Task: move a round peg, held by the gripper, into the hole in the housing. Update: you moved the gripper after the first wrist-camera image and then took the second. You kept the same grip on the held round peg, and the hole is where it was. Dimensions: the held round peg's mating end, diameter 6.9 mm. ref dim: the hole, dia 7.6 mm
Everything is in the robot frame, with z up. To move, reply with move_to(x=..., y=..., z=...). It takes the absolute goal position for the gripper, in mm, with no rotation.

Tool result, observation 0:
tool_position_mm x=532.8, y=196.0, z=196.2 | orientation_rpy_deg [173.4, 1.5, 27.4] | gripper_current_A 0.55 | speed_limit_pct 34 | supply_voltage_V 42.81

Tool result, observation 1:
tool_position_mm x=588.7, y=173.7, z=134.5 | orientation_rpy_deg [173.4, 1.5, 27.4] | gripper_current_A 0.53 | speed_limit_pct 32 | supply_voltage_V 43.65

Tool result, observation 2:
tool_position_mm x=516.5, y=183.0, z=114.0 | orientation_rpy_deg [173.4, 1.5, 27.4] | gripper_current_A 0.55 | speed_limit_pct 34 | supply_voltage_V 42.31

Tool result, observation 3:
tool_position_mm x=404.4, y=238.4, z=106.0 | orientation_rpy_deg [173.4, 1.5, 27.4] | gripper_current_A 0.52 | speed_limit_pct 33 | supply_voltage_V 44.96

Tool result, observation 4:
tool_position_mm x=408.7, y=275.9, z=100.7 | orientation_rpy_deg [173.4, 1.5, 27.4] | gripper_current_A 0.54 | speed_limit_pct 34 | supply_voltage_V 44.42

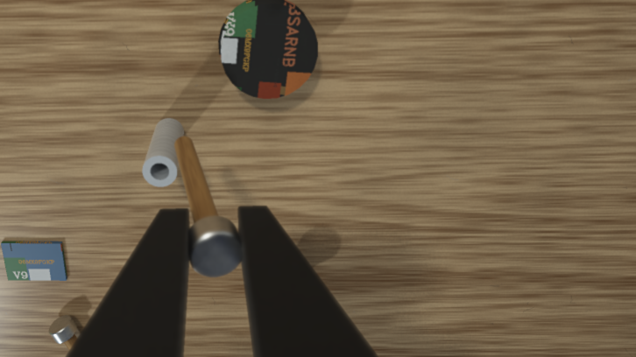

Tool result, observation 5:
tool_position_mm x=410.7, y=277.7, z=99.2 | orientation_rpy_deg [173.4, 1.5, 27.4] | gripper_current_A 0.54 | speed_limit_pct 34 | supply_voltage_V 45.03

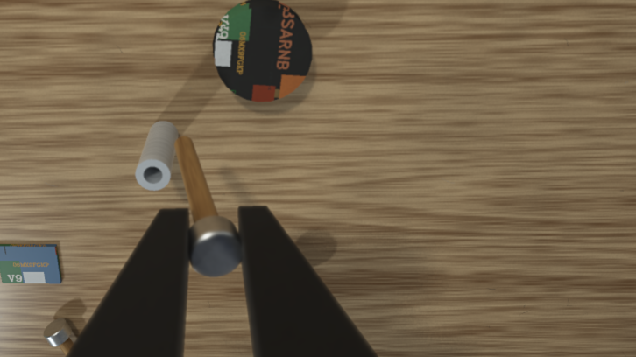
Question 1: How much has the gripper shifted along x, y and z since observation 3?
x=6.3, y=39.3, z=-6.8
